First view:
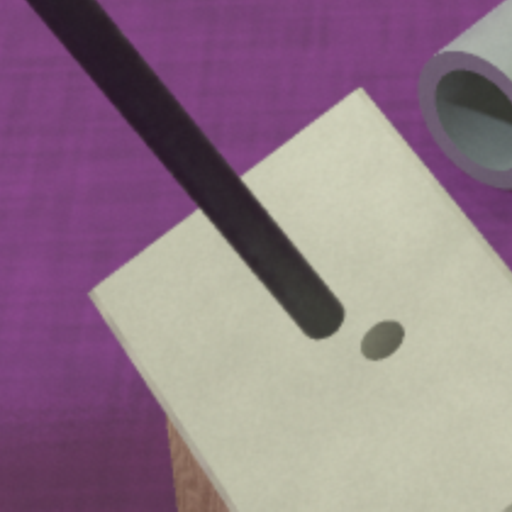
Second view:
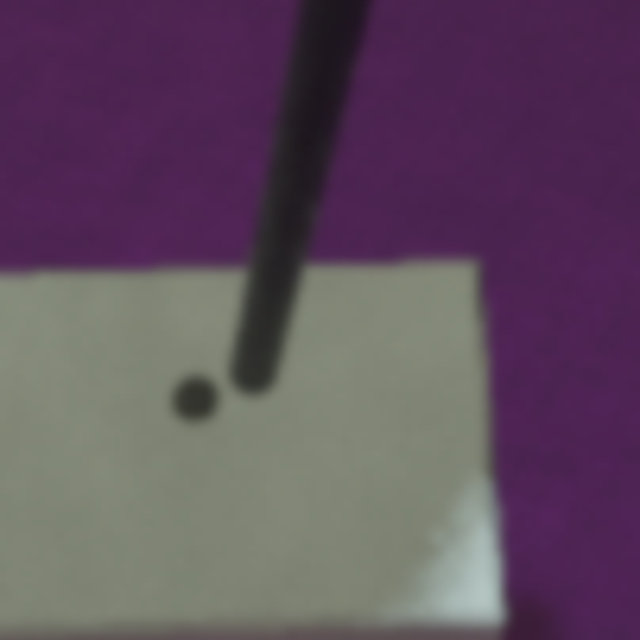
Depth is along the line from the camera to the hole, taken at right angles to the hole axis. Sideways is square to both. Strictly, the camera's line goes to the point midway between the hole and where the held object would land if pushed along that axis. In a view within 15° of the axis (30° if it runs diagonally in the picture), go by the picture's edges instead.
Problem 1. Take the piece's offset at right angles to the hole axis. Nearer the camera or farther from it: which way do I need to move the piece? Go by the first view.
Farther from it.
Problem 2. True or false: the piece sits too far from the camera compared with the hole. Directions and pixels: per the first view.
False
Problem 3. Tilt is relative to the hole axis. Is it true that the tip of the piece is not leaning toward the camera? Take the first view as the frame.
Yes
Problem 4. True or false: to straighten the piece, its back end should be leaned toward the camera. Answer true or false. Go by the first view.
false
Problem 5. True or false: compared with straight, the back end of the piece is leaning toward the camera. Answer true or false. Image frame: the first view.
true
